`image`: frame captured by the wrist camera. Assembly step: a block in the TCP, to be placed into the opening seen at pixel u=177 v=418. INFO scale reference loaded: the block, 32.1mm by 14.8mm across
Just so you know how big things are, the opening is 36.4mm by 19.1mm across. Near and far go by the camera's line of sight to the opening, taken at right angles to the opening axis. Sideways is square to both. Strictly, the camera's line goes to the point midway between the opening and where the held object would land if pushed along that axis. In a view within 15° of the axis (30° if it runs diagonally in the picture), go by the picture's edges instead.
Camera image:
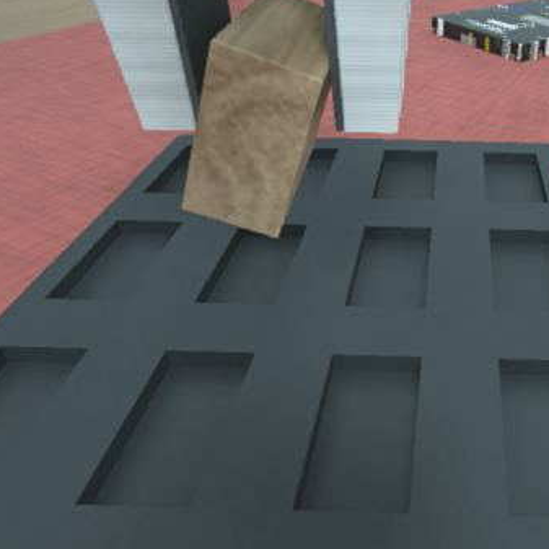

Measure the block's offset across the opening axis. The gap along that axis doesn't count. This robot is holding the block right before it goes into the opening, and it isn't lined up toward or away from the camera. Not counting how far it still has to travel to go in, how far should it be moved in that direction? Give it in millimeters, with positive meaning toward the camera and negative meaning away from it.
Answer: +11.3 mm
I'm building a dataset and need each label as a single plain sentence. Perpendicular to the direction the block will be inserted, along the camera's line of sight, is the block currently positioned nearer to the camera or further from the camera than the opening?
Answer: It is positioned further from the camera.
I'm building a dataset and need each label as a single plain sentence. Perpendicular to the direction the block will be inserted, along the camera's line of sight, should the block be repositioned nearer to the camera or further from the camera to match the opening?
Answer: It should be repositioned nearer to the camera.
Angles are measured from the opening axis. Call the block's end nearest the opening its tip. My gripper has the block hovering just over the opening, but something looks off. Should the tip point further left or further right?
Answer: Further right.
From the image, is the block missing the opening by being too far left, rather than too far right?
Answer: No
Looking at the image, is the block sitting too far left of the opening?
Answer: No
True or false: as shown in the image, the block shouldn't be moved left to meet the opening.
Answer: False
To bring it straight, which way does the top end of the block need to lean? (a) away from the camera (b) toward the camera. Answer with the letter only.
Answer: a
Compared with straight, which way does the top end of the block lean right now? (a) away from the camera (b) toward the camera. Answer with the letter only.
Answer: b
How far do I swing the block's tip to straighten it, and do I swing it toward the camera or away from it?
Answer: 11°, toward the camera
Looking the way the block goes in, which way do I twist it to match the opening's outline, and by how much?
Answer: Clockwise, 2°
